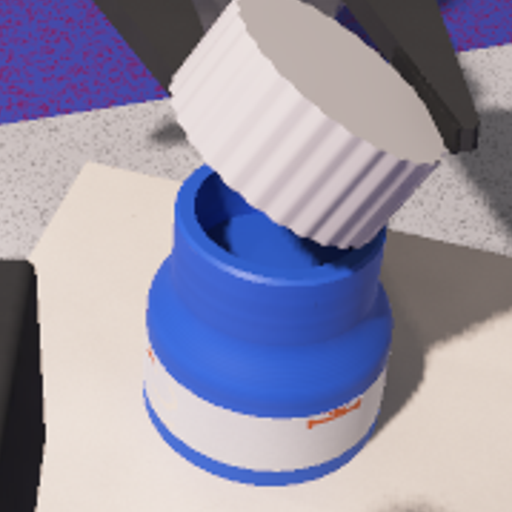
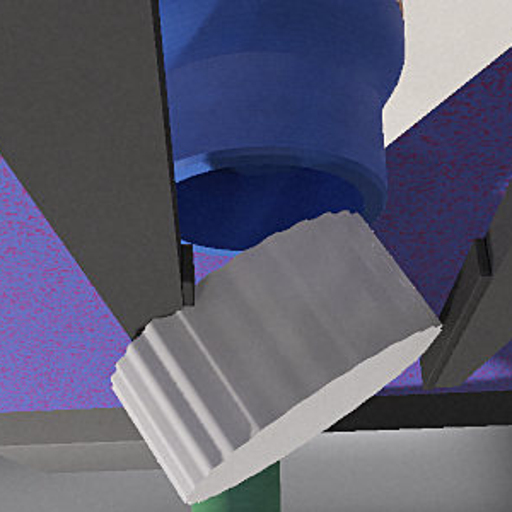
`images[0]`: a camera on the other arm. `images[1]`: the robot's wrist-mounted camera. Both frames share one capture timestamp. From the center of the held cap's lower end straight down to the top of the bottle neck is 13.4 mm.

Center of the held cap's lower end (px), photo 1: (273, 154)
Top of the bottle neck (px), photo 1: (281, 209)
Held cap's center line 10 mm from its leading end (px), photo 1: (310, 110)
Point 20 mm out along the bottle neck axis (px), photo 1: (292, 113)
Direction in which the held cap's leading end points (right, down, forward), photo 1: [-0.57, 0.75, 0.34]
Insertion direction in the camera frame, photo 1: [-0.05, 0.86, 0.50]
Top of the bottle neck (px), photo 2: (257, 212)
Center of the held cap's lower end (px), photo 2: (239, 308)
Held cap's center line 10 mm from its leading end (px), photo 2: (280, 366)
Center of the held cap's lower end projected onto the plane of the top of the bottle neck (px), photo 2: (237, 218)
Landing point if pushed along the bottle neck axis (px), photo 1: (266, 217)

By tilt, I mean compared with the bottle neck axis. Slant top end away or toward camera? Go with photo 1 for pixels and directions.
toward

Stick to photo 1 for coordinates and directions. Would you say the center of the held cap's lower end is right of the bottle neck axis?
No

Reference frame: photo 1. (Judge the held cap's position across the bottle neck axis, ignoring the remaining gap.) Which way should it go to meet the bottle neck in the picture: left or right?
Right

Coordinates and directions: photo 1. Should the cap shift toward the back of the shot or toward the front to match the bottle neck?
Toward the back

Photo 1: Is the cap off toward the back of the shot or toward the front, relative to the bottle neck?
Toward the front

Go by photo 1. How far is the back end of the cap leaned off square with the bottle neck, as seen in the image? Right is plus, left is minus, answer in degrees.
31°
